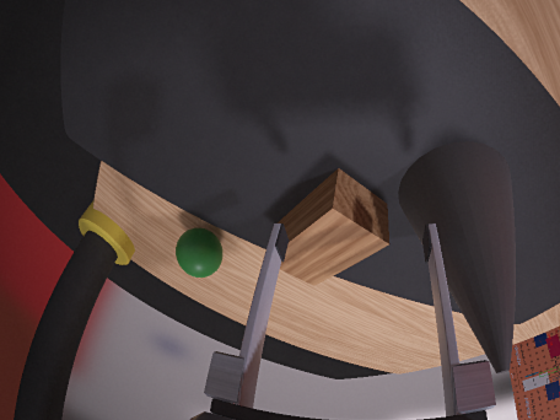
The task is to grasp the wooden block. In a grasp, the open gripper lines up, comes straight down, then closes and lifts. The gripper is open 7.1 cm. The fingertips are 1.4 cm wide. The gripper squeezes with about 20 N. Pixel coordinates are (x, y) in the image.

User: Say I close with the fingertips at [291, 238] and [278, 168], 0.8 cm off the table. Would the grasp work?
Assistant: No.
